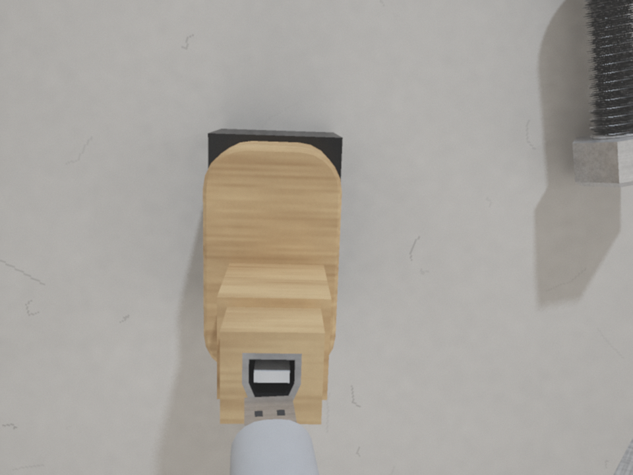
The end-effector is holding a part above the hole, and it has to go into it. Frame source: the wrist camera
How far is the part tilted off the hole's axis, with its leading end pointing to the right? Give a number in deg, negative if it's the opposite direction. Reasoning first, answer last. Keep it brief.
Leading end at (268, 415)
10 mm back along its center line: (271, 449)
If it were straight, that would be at (266, 449)
The difference has a component of 5.1 px to the right
At about 6.56 px/mm, that's 5.1 / 6.56 = 0.8 mm
Its back end leans asin(0.8 / 10) = 5° that way, so its leading end points to the left
Final answer: -5

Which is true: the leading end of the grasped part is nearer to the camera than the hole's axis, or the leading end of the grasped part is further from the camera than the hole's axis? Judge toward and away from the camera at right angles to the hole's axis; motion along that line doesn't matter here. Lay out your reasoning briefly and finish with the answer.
Leading end at (268, 415), hole at (271, 379)
Gap along the axis ≈ 6.8 mm
Pushed straight in, it lands at (269, 396)
Its miss has a component of 17.7 px further from the camera
Scale that way ≈ 5.13 px/mm
Offset = 17.7 / 5.13 = 3.5 mm
Final answer: further

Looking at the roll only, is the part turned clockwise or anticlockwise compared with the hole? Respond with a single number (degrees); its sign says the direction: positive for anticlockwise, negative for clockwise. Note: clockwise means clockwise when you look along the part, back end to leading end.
1

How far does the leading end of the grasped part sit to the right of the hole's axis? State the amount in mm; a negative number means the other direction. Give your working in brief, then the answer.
Leading end at (268, 415), hole at (271, 379)
Gap along the axis ≈ 6.8 mm
Pushed straight in, it lands at (269, 396)
Its miss has a component of 1.2 px to the left
Scale that way ≈ 5.57 px/mm
Offset = 1.2 / 5.57 = 0.2 mm
Final answer: -0.2

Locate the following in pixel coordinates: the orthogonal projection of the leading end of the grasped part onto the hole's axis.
(270, 397)

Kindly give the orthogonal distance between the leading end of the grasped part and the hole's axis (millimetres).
3.4
